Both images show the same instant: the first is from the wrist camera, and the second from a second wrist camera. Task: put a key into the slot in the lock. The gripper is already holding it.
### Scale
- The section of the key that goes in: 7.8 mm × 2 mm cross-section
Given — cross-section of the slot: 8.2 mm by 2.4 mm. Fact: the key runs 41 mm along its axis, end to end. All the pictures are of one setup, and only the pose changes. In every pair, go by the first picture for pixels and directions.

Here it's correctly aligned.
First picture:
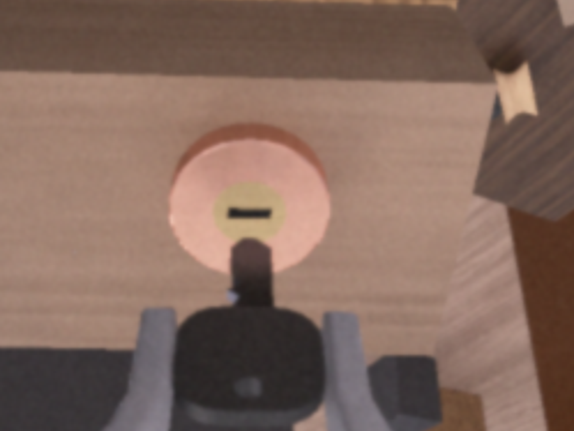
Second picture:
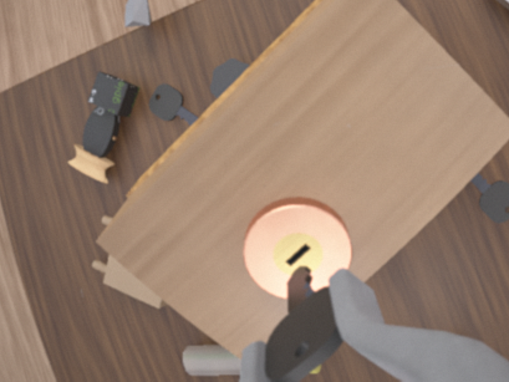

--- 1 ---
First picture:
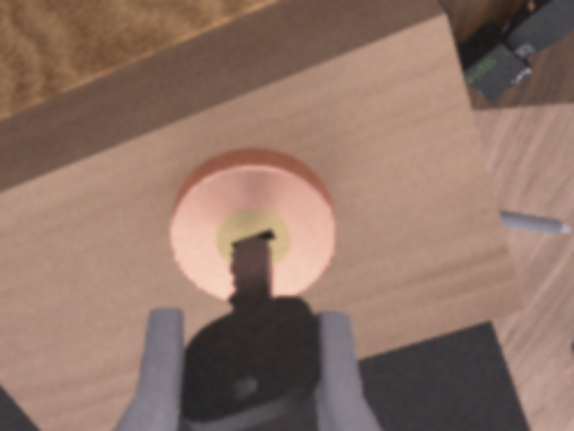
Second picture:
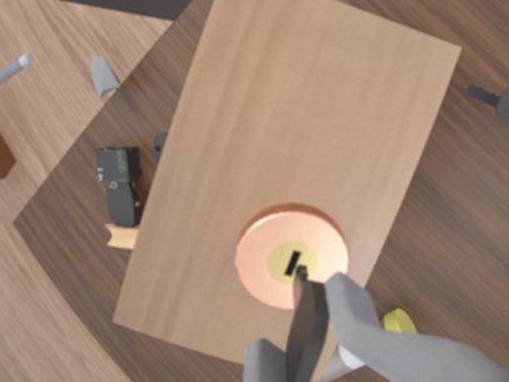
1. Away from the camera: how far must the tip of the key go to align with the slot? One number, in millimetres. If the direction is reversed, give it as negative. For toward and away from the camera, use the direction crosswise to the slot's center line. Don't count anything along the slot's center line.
2
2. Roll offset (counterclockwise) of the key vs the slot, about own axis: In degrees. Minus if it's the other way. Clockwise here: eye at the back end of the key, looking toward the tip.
4
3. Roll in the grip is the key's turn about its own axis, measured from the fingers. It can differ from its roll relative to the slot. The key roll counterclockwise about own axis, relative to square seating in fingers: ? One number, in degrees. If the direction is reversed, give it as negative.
28
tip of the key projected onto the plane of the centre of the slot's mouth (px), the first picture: [249, 233]
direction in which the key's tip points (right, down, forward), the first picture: [0.00, -0.63, 0.78]

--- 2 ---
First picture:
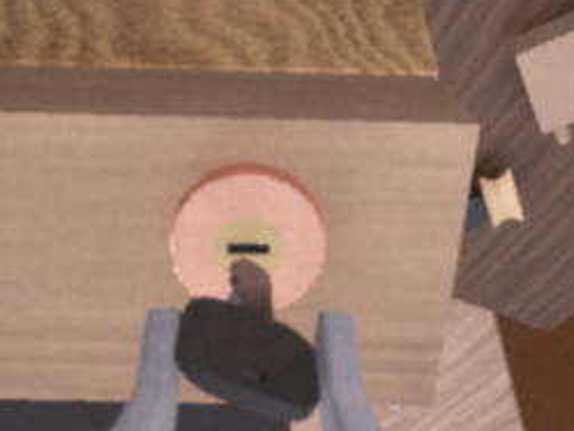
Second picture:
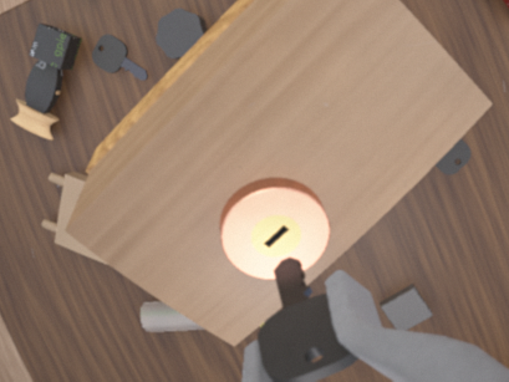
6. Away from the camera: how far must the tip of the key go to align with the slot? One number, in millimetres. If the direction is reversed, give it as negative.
2
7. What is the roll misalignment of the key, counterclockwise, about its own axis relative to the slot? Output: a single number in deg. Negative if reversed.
-23
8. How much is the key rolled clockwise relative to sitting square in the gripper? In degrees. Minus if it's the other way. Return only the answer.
23
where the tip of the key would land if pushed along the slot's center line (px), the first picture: [248, 240]
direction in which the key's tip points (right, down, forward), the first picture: [0.00, -0.46, 0.89]

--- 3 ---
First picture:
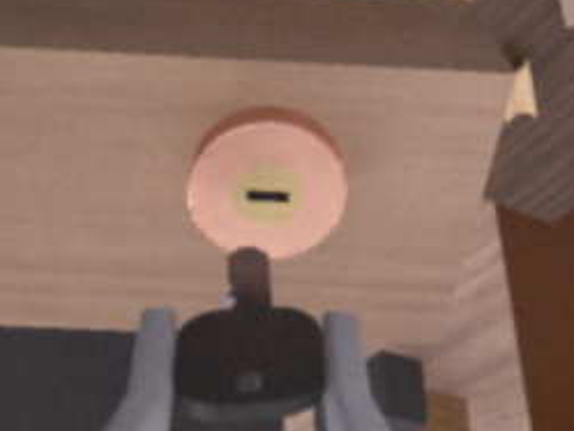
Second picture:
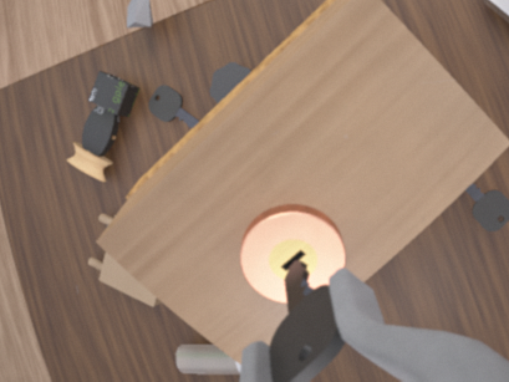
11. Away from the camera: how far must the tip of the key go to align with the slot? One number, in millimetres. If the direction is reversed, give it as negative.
-3
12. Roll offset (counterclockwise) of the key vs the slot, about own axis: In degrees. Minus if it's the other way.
7
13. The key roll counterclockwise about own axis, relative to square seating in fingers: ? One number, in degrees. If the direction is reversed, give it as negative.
5
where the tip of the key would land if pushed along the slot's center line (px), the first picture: [247, 211]
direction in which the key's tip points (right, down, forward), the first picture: [-0.01, -0.56, 0.83]

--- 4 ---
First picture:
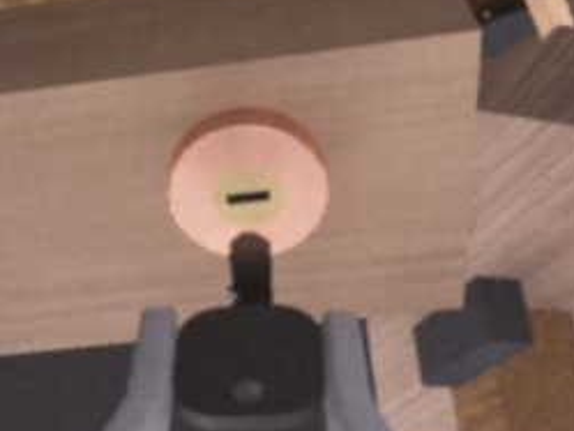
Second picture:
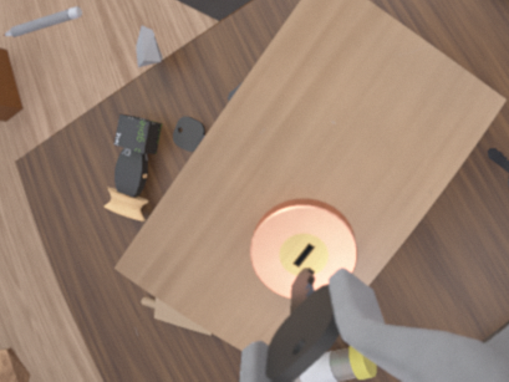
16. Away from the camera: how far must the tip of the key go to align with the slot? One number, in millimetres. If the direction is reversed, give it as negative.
0
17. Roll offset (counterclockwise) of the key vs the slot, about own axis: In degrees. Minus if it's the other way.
-5
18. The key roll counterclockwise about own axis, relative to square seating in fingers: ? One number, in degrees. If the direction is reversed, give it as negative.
4
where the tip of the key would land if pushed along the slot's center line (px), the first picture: [247, 197]
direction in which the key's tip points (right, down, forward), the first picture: [0.00, -0.67, 0.74]

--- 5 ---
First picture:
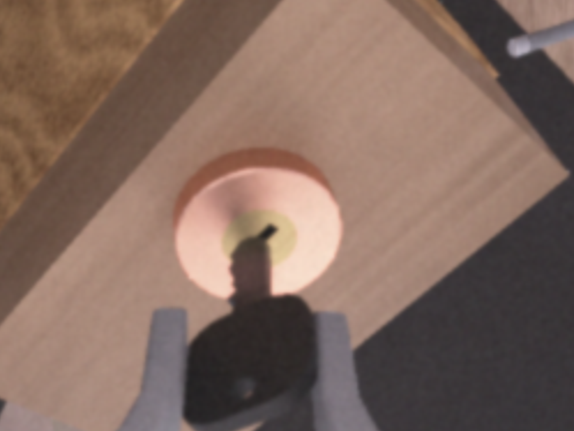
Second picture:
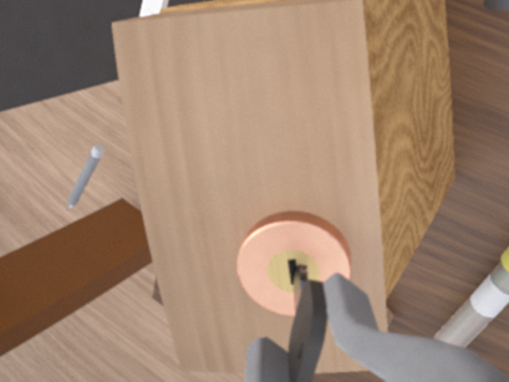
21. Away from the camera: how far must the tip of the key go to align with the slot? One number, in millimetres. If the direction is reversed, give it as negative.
1
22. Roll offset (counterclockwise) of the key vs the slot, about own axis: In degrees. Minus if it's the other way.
-19
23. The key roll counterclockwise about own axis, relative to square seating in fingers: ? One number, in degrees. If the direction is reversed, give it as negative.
31
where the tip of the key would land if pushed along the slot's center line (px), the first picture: [248, 239]
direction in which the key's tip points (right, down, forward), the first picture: [0.00, -0.63, 0.78]
